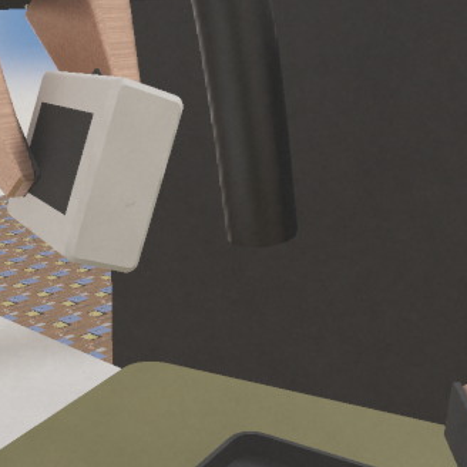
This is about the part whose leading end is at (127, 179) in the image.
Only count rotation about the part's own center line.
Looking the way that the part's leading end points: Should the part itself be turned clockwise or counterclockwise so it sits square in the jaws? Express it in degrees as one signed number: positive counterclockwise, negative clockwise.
-23
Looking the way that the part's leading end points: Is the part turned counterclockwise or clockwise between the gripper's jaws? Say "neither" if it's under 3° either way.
Counterclockwise
